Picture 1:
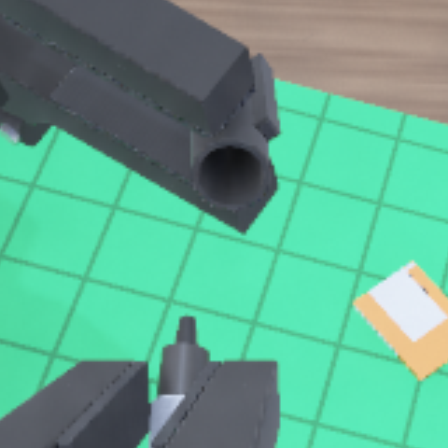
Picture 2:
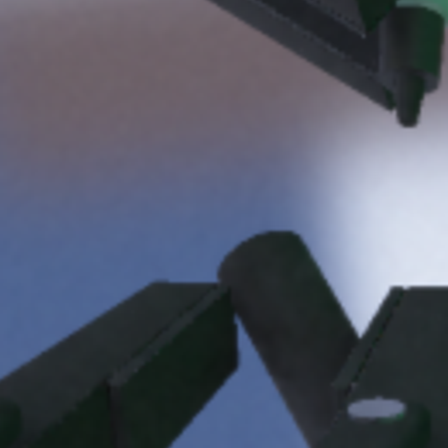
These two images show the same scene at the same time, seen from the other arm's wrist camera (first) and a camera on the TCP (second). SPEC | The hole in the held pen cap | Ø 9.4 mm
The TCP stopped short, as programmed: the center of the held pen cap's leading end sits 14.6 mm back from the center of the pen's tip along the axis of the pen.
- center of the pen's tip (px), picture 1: (187, 318)
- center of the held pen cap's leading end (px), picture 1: (231, 176)
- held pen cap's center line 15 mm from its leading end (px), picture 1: (228, 129)
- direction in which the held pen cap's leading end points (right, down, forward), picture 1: [0.14, 0.64, -0.75]
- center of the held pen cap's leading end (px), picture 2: (260, 259)
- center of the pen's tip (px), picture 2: (407, 123)
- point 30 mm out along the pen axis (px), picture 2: (394, 362)
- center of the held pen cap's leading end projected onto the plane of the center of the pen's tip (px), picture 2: (269, 151)
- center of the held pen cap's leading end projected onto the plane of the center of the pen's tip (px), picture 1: (226, 269)
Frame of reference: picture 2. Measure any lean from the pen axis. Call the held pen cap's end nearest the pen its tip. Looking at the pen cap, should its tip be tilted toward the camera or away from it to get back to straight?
toward
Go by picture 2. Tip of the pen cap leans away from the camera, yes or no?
Yes
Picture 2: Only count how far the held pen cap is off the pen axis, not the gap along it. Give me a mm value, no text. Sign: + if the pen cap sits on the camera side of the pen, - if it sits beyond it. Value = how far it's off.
-12.7
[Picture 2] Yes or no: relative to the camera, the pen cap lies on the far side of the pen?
Yes
